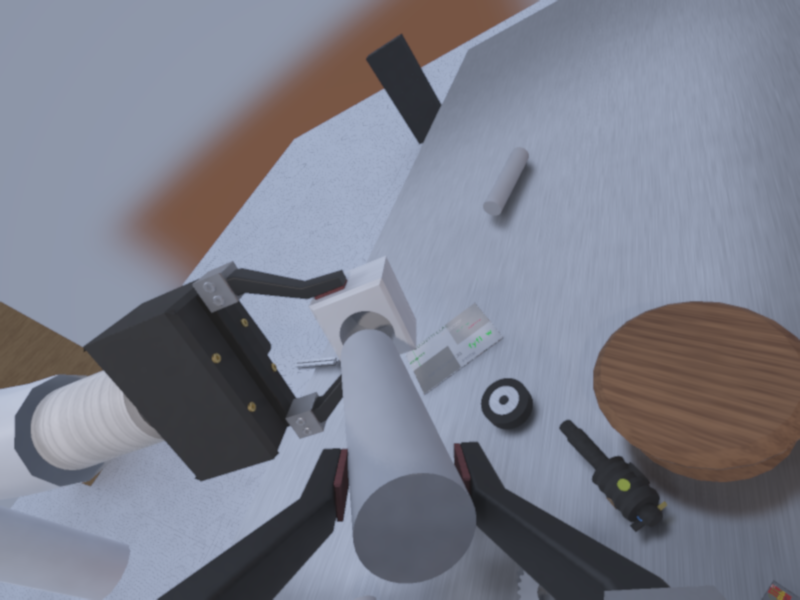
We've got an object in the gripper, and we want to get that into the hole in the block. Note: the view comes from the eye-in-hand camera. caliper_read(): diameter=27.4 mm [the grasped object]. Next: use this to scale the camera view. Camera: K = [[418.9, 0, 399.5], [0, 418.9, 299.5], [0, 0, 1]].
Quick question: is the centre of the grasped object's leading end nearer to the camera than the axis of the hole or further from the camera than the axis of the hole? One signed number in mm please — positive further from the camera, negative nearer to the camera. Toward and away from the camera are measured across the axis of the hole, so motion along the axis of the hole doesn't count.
4
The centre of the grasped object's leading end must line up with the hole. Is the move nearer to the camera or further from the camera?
Nearer
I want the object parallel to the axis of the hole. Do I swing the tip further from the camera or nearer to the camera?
Nearer
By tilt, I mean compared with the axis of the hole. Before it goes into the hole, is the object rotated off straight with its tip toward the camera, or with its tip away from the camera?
It's rotated with its tip away from the camera.
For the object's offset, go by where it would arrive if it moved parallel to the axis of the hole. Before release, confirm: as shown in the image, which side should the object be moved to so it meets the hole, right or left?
Left
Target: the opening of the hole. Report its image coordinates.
(367, 335)
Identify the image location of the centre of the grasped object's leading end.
(369, 356)
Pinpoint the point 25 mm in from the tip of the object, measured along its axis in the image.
(374, 375)
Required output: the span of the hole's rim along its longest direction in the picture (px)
56
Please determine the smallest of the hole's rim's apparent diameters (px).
48
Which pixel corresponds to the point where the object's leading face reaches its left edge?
(341, 352)
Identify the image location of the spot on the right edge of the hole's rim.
(394, 341)
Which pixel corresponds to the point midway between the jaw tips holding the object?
(401, 461)
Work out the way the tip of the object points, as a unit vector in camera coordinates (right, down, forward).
[-0.16, -0.19, 0.97]
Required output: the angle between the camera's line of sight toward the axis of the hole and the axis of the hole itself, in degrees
31.2
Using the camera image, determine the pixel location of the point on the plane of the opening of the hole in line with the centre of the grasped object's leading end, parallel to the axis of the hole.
(371, 343)
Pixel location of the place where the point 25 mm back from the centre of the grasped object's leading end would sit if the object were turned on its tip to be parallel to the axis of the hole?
(362, 388)
